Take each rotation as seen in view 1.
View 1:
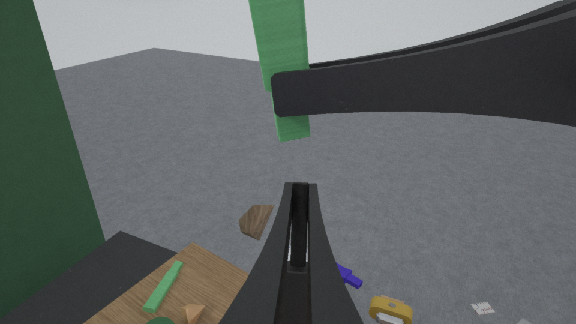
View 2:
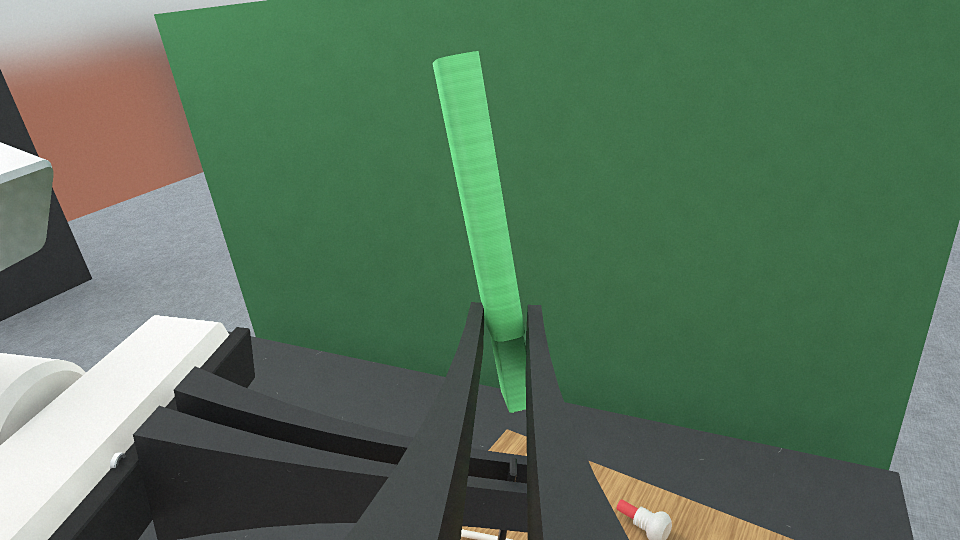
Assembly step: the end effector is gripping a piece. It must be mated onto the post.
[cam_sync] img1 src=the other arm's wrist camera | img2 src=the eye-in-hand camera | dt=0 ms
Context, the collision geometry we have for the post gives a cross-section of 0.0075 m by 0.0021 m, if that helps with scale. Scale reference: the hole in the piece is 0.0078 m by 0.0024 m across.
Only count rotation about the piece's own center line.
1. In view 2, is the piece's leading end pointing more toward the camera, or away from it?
Away
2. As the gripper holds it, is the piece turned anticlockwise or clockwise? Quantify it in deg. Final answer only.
Anticlockwise, 12.6 degrees
